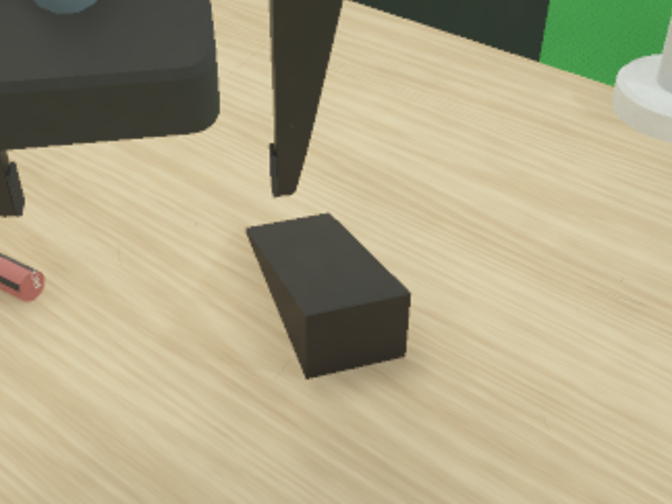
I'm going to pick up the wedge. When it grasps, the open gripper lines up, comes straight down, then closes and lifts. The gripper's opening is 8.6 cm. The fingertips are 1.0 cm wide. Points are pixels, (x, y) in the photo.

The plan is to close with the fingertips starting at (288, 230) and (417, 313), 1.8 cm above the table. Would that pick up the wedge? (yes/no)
no
